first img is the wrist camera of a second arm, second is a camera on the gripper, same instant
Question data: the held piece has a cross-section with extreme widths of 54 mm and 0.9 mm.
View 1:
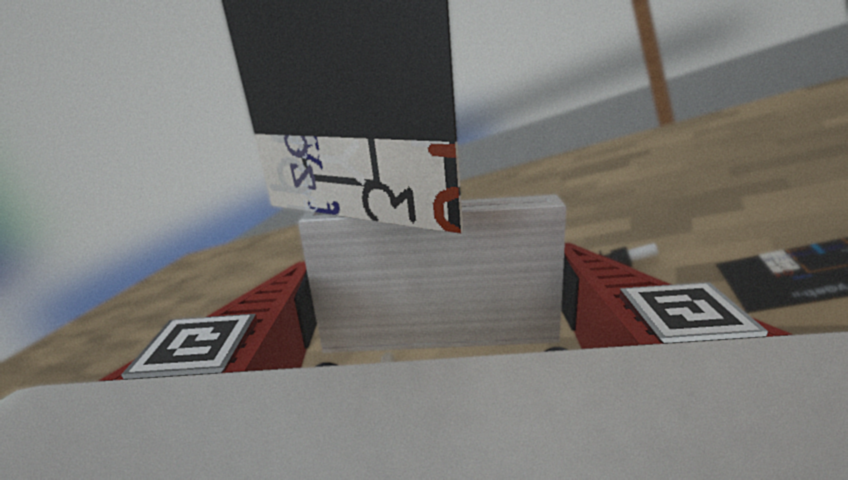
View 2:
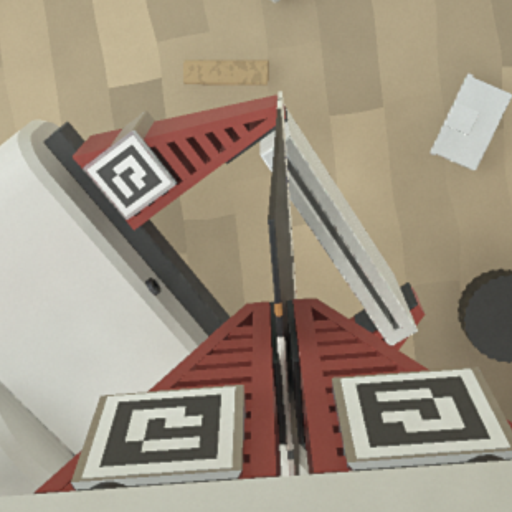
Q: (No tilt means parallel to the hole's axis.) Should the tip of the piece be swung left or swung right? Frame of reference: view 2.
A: It should be swung left.
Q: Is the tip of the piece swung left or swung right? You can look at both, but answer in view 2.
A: It's swung right.
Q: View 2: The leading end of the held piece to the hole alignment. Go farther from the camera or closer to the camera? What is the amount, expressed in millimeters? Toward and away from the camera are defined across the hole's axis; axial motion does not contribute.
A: Farther, 14.1 mm
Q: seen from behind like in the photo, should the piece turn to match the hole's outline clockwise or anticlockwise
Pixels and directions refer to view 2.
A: anticlockwise
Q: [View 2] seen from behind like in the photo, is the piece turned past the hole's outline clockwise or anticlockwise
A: clockwise
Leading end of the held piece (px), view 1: (355, 217)
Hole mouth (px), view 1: (430, 206)
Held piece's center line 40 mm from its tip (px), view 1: (323, 25)
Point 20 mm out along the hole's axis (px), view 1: (424, 120)
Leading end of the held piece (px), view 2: (288, 205)
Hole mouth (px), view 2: (343, 248)
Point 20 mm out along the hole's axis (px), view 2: (353, 280)
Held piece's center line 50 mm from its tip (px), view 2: (287, 293)
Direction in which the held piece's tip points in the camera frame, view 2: [0.04, -0.43, 0.90]
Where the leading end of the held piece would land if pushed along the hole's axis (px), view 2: (288, 205)
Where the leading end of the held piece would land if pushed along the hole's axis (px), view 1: (355, 218)
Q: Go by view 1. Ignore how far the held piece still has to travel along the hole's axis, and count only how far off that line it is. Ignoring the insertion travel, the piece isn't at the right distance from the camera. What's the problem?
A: It's too close to the camera.
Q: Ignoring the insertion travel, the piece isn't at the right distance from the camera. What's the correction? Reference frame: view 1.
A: Move it farther from the camera.
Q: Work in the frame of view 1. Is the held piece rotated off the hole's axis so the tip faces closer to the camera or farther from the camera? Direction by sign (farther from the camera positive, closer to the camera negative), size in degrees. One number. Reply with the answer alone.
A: 2
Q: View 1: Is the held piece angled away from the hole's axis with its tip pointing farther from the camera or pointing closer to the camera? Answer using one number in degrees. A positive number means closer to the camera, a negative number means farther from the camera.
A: -2
